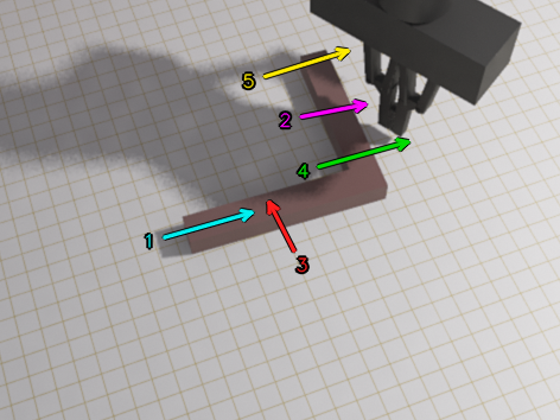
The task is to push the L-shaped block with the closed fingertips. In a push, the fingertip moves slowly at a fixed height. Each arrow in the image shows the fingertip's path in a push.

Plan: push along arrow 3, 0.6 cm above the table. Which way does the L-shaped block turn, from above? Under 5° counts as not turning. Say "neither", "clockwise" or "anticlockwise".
clockwise
